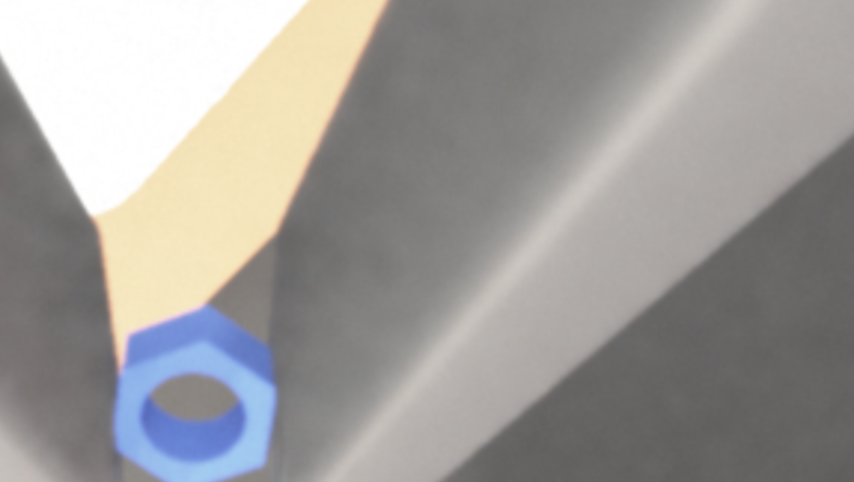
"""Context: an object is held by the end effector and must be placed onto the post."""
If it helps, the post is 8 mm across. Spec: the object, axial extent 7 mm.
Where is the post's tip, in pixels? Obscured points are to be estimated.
[192, 77]
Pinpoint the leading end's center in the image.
[195, 378]
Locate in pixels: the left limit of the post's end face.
[156, 78]
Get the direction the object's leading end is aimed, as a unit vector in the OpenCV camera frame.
[0.05, -0.53, 0.85]
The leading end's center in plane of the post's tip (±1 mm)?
no
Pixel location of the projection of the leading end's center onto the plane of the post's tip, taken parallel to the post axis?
[192, 84]
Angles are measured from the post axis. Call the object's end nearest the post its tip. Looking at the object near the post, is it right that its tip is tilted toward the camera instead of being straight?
No
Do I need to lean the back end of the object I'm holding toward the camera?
No.
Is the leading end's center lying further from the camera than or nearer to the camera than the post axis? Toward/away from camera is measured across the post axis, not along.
further
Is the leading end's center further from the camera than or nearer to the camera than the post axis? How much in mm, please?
0.9 mm further
